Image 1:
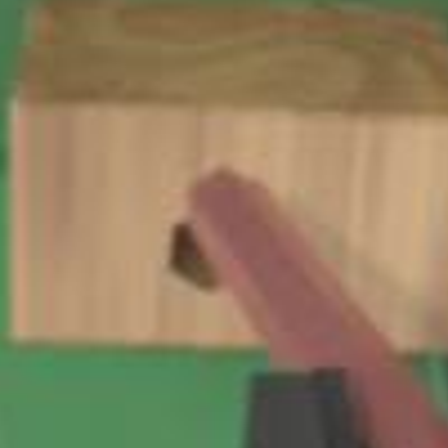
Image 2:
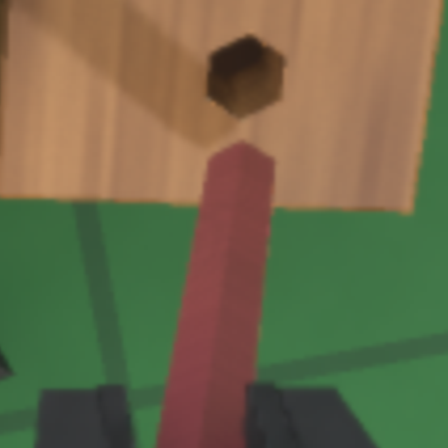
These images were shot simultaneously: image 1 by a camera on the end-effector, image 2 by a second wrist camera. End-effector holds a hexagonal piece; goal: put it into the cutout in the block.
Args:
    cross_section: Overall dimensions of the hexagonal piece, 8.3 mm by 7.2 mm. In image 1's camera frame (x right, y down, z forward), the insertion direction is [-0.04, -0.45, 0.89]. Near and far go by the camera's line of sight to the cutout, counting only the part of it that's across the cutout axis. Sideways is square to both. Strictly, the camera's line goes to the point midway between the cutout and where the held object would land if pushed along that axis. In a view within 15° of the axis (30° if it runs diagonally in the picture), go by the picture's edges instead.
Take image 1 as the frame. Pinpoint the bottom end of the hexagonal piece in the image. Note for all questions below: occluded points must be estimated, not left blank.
(224, 205)
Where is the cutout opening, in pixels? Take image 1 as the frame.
(211, 251)
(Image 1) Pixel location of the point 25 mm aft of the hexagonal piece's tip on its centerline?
(283, 286)
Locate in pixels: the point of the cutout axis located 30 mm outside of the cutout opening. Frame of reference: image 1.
(217, 377)
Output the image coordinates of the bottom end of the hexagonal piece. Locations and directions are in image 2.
(241, 175)
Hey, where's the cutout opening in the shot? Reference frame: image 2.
(245, 77)
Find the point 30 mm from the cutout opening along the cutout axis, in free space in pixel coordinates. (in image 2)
(287, 166)
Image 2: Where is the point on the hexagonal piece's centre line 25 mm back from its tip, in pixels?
(226, 277)
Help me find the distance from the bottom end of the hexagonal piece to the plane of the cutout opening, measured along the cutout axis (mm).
8.5
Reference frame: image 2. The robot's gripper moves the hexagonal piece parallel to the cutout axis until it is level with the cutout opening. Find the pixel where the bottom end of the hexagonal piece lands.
(231, 150)
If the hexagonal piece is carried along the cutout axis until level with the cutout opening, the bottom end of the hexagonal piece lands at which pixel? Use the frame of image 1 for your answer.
(222, 175)
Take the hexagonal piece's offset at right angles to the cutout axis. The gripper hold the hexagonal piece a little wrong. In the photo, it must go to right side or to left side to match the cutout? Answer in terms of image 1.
Left side
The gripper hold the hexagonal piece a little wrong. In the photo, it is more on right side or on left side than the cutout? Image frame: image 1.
Right side
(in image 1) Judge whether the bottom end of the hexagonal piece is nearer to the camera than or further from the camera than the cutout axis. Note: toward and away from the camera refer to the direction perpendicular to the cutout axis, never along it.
Nearer
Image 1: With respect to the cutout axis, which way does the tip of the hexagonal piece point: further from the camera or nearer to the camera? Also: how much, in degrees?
4° further
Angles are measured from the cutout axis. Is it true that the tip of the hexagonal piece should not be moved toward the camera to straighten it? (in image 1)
No
